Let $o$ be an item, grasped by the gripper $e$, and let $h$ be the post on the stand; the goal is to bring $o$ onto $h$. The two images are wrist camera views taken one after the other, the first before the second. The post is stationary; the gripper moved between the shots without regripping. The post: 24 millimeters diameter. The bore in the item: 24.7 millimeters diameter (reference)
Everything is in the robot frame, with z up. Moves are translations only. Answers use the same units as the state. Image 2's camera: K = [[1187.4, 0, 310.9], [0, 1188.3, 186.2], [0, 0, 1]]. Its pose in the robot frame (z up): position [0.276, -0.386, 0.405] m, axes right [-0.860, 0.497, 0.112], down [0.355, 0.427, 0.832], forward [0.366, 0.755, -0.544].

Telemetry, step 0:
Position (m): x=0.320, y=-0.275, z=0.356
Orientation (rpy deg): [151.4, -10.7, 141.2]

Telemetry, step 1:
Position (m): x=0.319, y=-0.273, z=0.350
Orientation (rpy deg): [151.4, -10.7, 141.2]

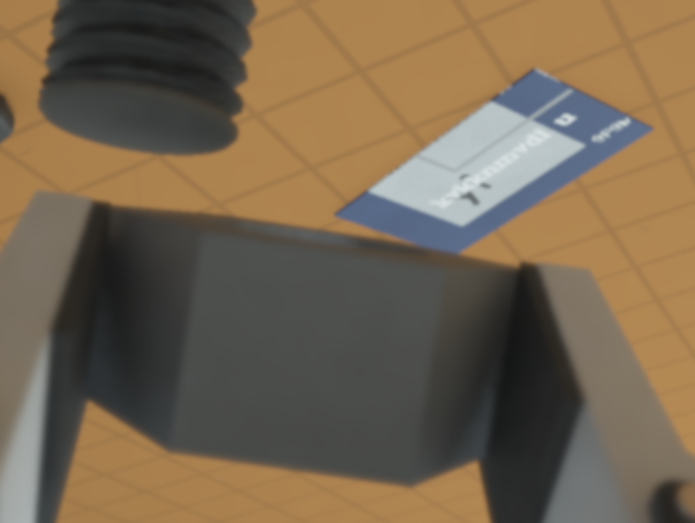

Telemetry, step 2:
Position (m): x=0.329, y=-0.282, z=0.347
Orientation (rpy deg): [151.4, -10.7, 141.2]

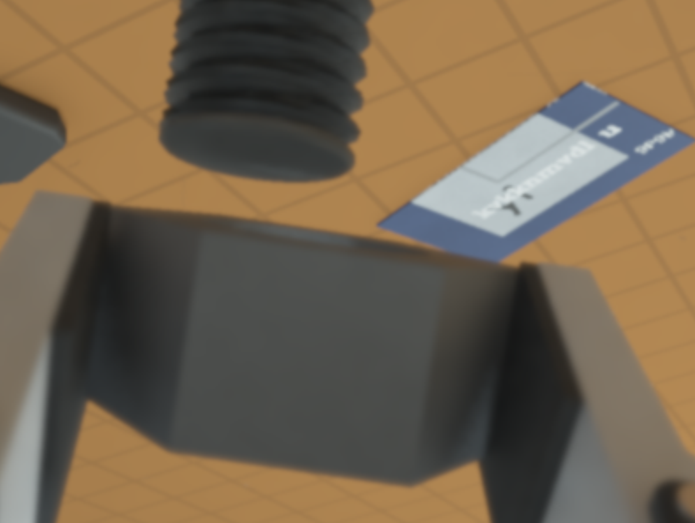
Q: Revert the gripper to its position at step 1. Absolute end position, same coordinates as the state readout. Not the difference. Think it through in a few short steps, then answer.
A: Now at x=0.329, y=-0.282, z=0.347
Move by x=-0.010, y=0.009, z=0.003
x: 0.329 - 0.010 = 0.319
y: -0.282 + 0.009 = -0.273
z: 0.347 + 0.003 = 0.350
Answer: x=0.319, y=-0.273, z=0.350
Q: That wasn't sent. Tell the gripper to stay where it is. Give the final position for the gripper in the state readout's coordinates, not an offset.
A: x=0.329, y=-0.282, z=0.347
